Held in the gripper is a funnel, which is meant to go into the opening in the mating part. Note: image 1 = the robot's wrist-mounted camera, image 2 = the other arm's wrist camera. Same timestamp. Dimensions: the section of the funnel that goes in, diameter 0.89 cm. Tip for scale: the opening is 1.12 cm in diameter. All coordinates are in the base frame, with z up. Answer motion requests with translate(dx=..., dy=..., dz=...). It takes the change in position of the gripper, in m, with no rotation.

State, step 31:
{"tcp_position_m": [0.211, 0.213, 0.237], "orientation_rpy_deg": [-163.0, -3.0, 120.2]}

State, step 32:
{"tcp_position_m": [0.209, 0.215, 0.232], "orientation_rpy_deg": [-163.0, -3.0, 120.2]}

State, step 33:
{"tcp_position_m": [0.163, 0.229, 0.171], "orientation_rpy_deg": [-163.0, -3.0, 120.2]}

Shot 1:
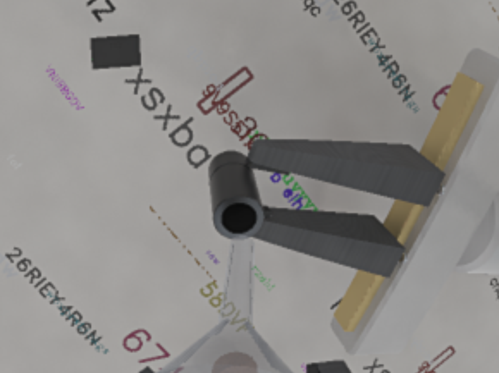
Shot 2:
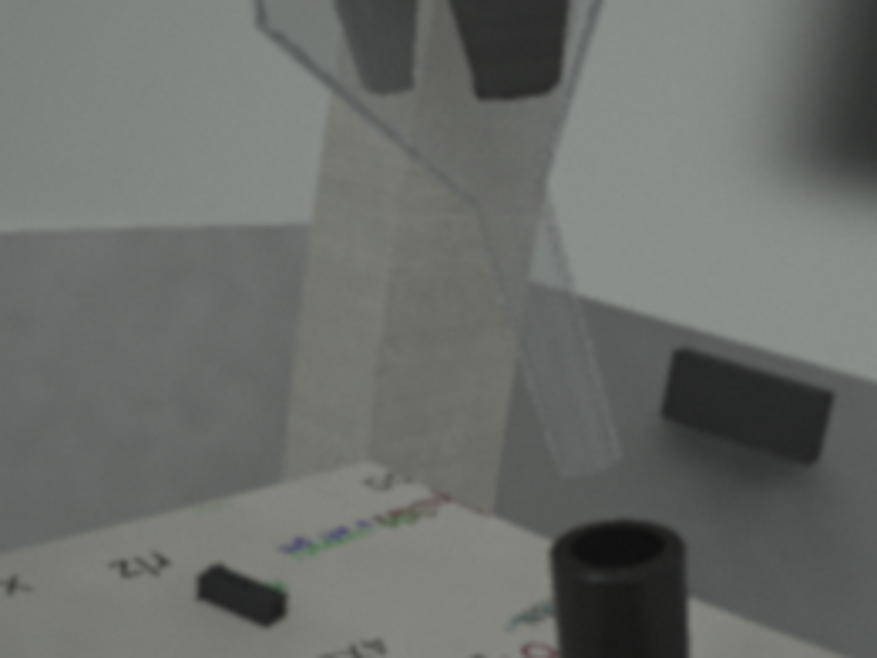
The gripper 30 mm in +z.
translate(dx=0.000, dy=0.000, dz=0.030)
